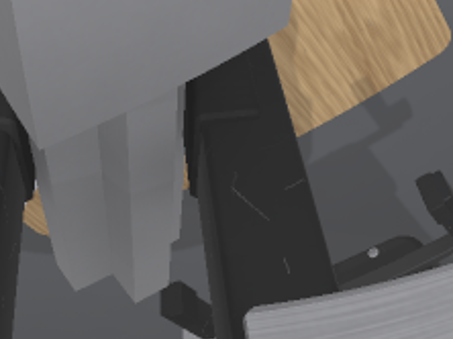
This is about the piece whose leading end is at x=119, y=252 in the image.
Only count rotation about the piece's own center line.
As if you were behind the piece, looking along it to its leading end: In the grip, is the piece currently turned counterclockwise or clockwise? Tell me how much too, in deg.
counterclockwise, 30 degrees

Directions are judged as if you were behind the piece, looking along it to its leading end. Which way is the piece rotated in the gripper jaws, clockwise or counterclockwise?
counterclockwise

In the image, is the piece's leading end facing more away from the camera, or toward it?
away

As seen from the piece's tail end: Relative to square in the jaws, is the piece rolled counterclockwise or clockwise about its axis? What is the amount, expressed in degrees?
counterclockwise, 30 degrees
